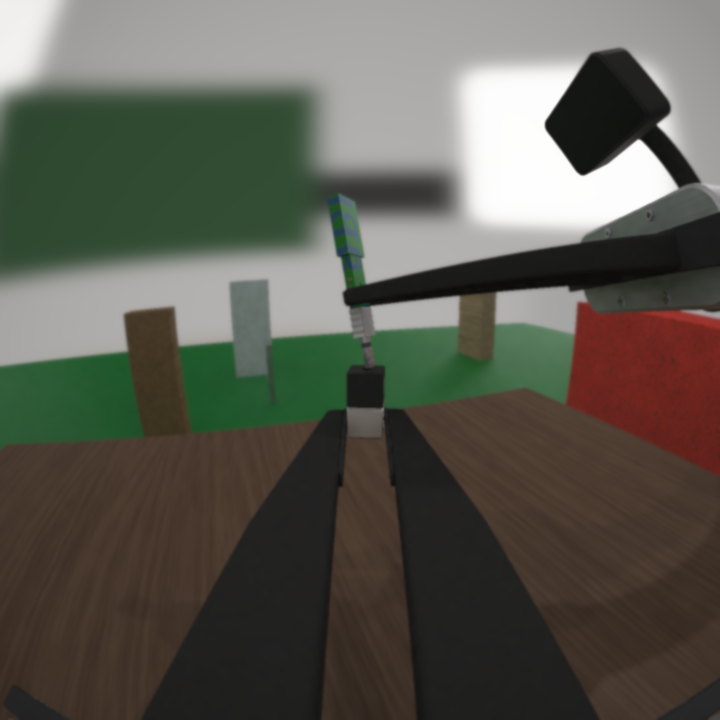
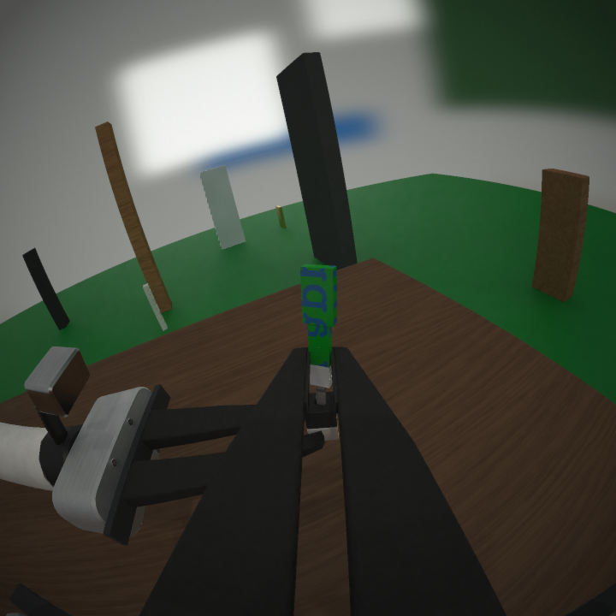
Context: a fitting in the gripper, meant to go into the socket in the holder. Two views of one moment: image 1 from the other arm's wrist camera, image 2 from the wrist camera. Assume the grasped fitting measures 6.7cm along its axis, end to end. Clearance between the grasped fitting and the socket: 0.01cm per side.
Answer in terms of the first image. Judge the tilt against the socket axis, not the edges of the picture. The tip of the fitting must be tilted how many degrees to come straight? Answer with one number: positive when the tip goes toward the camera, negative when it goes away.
-6°
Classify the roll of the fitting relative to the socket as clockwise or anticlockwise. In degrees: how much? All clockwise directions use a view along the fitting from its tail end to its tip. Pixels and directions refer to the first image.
21° clockwise
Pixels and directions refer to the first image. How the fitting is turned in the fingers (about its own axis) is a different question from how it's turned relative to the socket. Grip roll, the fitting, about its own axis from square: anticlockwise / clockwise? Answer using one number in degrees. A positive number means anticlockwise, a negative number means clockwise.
-21
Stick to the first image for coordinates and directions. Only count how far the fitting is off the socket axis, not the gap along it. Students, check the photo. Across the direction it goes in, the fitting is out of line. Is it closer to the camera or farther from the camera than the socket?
Farther
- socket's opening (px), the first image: [366, 368]
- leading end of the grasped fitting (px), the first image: [370, 367]
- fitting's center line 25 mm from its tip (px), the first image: [359, 301]
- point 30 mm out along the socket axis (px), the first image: [366, 288]
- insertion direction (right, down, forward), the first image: [0.00, 0.98, 0.18]
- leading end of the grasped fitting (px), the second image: [321, 403]
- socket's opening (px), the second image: [319, 401]
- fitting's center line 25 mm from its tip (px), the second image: [320, 359]
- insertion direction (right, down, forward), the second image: [0.13, 0.85, 0.51]
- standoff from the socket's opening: 0.4 mm
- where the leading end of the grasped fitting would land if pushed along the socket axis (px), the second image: [321, 403]
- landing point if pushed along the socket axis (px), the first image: [370, 368]
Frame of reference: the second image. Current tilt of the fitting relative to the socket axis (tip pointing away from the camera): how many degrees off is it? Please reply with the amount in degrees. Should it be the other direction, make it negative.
-9
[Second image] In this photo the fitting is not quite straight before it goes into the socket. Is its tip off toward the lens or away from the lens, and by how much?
Toward the lens, 9°
